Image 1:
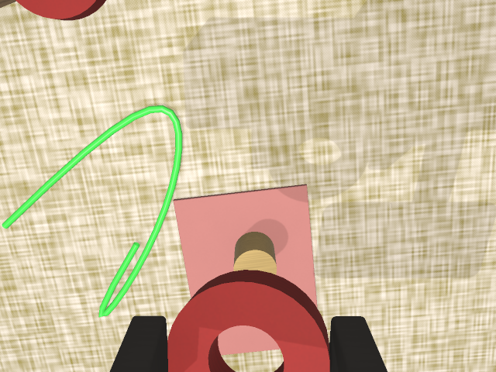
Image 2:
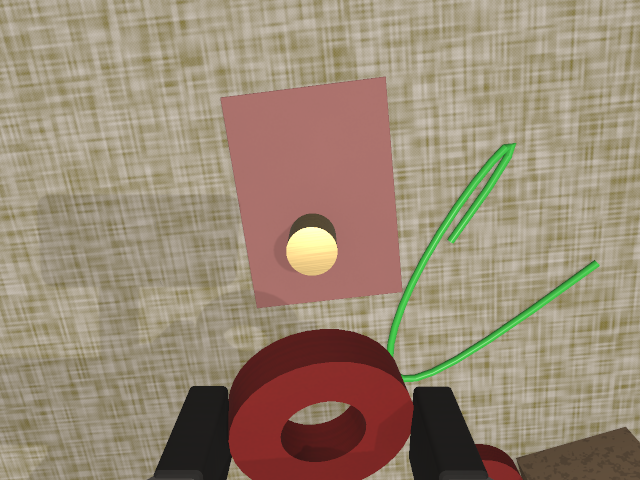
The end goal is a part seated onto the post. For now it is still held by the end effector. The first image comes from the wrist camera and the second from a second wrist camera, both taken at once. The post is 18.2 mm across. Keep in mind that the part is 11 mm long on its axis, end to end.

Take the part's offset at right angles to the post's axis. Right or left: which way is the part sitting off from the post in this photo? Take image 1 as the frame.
left
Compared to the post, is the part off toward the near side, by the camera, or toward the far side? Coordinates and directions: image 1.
Toward the near side, 13 mm.
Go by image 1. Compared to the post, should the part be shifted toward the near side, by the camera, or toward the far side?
Toward the far side, 13 mm.
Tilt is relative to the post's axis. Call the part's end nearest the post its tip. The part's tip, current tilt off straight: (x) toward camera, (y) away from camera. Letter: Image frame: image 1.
y
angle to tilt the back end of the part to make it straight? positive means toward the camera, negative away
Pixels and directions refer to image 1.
-12°
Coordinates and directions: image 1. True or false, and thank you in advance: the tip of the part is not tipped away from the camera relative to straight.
False
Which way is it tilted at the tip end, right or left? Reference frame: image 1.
right
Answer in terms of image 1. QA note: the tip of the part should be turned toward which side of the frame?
Left
